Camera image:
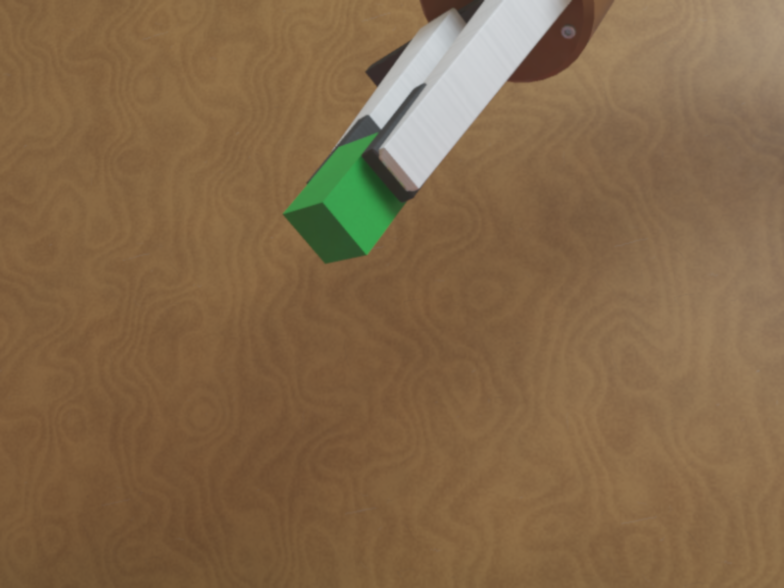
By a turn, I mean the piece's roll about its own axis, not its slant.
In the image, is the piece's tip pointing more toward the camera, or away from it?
Toward
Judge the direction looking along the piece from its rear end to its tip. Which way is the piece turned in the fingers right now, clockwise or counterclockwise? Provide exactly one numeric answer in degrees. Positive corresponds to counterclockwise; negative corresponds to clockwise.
4
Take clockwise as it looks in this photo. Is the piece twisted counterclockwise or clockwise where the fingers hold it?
Clockwise
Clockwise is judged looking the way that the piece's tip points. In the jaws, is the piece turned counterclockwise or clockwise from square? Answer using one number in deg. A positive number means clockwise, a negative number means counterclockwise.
-4
